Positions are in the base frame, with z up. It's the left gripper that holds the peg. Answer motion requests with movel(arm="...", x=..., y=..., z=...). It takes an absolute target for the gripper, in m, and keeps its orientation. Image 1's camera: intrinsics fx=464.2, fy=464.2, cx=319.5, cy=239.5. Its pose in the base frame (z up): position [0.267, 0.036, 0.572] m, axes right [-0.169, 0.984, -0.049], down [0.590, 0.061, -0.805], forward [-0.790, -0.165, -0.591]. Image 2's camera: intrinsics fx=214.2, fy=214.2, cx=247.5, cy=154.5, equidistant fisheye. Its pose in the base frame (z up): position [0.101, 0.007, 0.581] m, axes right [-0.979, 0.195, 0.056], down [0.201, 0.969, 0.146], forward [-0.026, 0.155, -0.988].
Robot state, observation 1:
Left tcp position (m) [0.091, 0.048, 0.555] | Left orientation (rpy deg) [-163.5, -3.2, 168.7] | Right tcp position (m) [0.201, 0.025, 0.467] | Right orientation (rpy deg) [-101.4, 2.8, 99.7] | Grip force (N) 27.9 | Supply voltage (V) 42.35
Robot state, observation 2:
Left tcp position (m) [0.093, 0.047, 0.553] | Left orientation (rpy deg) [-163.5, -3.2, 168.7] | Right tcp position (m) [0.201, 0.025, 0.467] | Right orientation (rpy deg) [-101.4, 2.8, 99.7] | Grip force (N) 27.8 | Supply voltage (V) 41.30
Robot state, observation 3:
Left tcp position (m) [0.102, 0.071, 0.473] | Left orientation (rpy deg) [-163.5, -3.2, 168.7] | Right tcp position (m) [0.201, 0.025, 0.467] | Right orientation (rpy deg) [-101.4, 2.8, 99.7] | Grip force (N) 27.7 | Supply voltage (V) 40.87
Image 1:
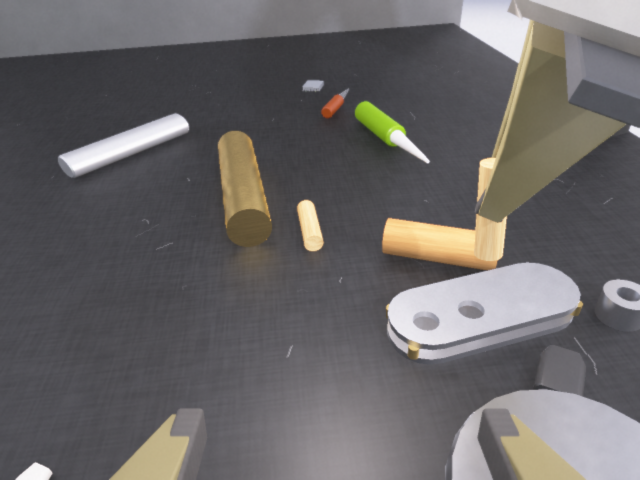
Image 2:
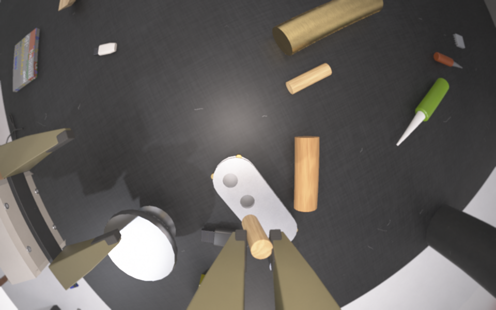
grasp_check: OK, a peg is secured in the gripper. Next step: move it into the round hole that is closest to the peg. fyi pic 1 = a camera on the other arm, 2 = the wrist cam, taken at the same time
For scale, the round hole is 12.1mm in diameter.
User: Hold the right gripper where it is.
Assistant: movel(arm="right", x=0.201, y=0.025, z=0.467)
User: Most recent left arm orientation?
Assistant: [-163.5, -3.2, 168.7]
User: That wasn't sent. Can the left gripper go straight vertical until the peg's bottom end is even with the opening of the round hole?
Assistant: movel(arm="left", x=0.102, y=0.071, z=0.440)
